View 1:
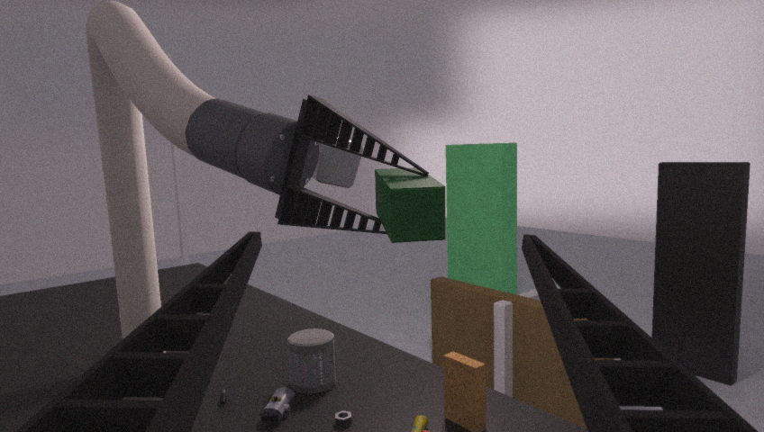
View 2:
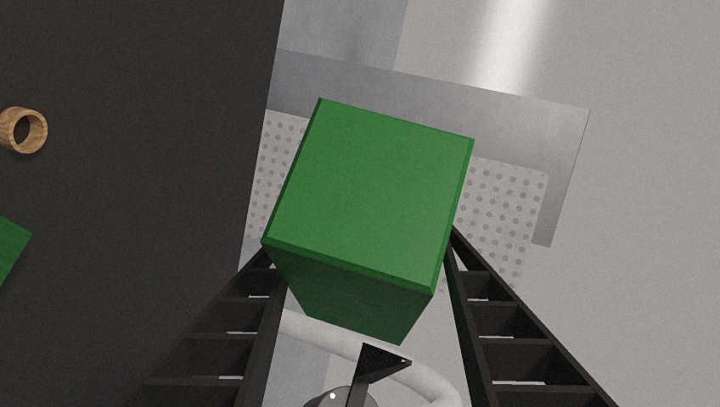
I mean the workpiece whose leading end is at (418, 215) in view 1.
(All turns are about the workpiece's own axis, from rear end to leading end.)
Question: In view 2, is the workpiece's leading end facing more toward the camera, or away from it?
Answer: Away
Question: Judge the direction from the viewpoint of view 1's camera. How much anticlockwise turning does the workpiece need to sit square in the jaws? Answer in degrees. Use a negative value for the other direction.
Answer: -17
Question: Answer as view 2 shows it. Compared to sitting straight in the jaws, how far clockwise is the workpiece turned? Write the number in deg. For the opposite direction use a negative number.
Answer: 17
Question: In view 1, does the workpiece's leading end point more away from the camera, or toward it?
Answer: Toward
